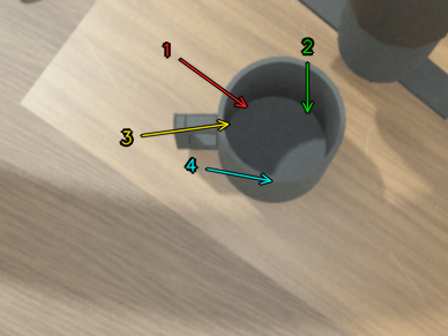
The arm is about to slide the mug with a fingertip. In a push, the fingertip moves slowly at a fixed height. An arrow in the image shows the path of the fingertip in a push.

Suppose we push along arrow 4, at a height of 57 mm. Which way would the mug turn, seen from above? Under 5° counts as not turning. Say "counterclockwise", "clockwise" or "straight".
counterclockwise

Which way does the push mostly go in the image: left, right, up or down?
right

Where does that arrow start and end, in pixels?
From (207, 169) to (270, 180)
